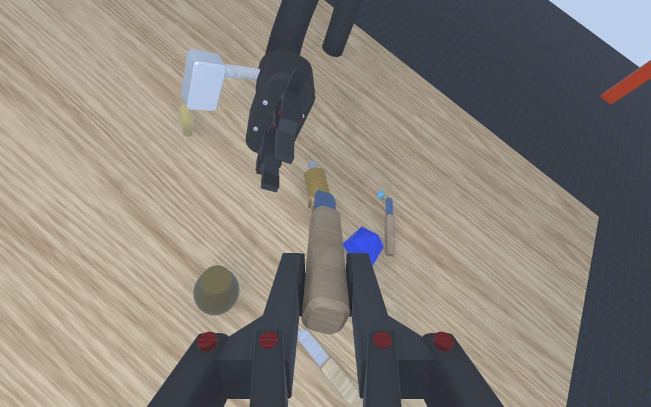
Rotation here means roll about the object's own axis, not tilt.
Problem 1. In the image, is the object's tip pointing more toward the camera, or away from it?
Away

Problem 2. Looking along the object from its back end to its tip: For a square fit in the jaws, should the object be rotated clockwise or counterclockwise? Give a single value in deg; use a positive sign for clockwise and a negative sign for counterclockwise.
-21
